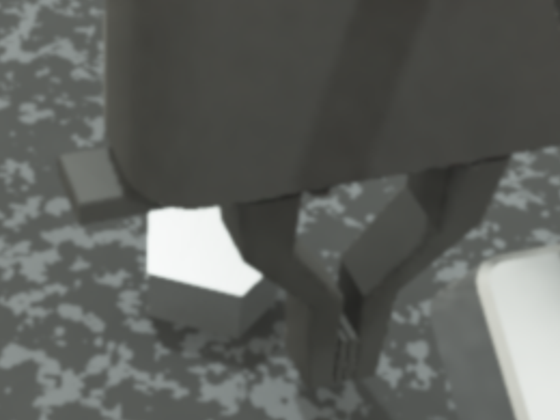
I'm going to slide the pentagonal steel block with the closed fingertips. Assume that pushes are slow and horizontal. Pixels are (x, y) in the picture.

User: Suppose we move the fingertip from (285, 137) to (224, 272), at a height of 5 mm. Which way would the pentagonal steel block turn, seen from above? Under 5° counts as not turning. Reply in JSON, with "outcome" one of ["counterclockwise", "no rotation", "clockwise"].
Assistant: {"outcome": "no rotation"}
